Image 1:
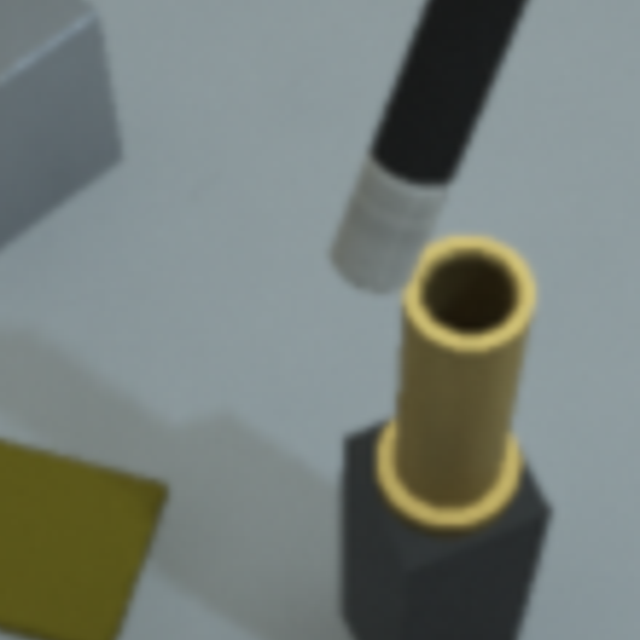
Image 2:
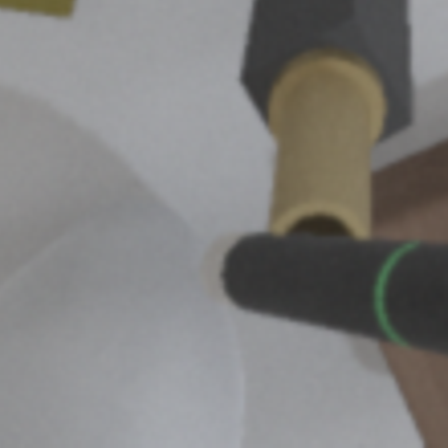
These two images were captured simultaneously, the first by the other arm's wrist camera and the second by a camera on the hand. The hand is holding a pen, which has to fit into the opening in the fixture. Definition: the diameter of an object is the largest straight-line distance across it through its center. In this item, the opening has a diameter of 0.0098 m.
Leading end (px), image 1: [368, 271]
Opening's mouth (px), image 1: [469, 291]
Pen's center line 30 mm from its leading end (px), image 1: [462, 36]
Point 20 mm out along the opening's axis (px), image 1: [481, 192]
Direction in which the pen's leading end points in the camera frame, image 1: [-0.27, 0.77, 0.58]
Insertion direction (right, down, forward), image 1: [0.05, 0.49, 0.87]
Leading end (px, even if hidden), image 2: [233, 268]
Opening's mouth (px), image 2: [317, 251]
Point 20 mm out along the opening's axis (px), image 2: [311, 331]
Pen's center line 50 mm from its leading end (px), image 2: [326, 281]
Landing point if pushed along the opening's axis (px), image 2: [235, 257]
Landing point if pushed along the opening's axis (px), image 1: [367, 285]
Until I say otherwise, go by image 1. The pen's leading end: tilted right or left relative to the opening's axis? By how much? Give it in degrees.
Left, 16 degrees
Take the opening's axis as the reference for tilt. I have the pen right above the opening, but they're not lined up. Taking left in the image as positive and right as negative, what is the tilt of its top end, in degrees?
-16°
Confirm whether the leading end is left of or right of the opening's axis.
Left
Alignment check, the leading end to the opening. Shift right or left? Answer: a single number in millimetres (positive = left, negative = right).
-11
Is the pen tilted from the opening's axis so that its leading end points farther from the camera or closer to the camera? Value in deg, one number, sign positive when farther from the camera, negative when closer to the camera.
-25
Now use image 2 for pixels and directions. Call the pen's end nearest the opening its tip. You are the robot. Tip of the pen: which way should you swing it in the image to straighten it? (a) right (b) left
a
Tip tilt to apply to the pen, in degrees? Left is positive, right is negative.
-13°
